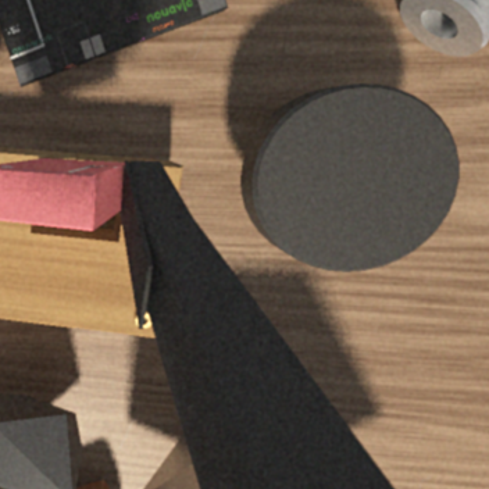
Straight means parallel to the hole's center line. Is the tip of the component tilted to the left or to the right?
The tip is tilted to the right.
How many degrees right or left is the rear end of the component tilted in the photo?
16° left.
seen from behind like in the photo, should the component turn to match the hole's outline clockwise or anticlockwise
clockwise
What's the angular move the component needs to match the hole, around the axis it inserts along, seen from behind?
3 degrees clockwise
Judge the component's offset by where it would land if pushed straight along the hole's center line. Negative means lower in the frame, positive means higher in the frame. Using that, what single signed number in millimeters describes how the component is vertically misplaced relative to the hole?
+11 mm
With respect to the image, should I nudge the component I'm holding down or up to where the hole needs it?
down
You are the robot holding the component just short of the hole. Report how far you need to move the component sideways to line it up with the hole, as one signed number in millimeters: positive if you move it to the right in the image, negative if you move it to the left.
-1 mm
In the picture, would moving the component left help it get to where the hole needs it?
Yes
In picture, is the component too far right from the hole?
Yes
